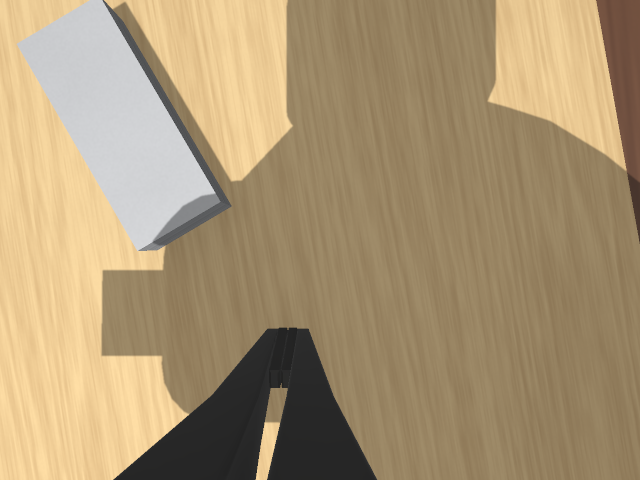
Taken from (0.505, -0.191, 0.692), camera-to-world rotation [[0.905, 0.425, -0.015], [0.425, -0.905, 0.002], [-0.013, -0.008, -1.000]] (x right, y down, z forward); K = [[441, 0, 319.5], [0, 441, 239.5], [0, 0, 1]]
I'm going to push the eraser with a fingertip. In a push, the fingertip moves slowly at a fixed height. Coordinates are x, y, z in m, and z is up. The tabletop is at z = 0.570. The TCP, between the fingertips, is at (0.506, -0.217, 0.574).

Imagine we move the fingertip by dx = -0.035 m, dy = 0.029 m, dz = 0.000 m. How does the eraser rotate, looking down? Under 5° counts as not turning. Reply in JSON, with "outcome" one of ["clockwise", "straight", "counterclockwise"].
{"outcome": "counterclockwise"}
